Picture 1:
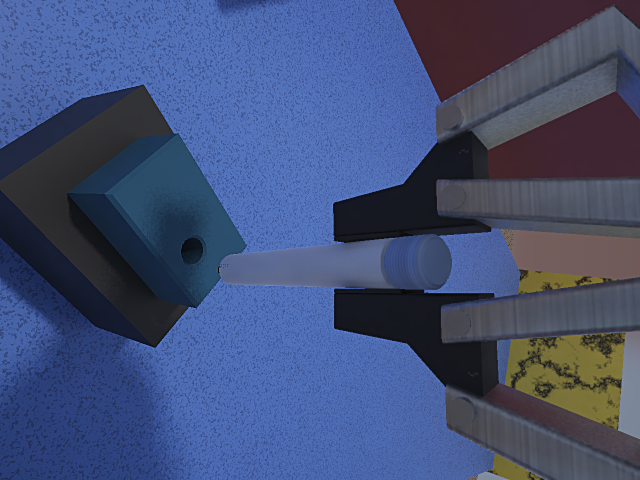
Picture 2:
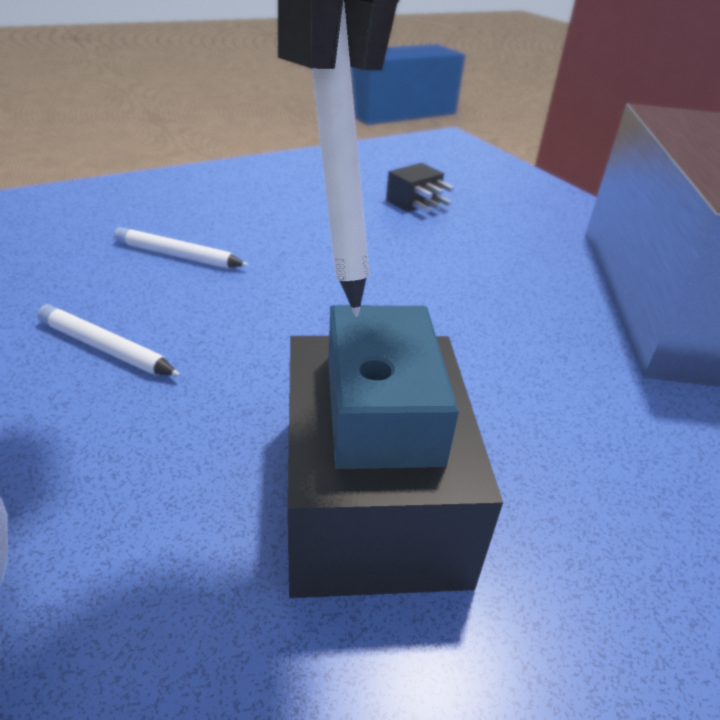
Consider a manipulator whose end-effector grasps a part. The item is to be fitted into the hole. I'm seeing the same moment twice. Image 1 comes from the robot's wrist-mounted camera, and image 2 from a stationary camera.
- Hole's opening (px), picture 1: (194, 251)
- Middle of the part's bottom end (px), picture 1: (217, 270)
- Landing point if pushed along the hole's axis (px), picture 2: (353, 367)
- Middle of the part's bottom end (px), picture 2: (356, 316)
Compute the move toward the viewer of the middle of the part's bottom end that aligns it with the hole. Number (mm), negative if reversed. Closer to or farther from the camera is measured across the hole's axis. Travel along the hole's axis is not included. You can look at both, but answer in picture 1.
-4.9
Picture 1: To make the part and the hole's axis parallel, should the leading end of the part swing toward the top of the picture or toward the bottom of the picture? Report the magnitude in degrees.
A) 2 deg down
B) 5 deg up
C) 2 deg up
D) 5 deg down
B
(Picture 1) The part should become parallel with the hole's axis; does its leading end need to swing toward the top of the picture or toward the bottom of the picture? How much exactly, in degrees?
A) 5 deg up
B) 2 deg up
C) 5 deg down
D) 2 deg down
A
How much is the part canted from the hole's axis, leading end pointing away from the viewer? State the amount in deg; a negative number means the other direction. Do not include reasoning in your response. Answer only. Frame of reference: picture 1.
19
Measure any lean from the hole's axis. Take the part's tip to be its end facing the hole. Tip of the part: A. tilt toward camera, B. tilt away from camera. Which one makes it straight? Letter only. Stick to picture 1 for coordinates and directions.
A
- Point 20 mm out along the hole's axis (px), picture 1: (228, 255)
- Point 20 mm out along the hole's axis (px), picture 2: (380, 318)
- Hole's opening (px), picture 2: (375, 368)
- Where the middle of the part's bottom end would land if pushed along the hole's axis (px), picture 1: (181, 264)
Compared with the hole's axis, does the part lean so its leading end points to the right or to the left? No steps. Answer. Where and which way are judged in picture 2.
Right
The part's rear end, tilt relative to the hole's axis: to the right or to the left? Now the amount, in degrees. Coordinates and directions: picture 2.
Left, 10 deg
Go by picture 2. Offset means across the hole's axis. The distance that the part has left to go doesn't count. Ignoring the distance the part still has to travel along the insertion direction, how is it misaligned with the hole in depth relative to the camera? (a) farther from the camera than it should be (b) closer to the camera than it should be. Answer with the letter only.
b
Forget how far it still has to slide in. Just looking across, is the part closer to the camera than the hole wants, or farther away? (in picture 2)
closer
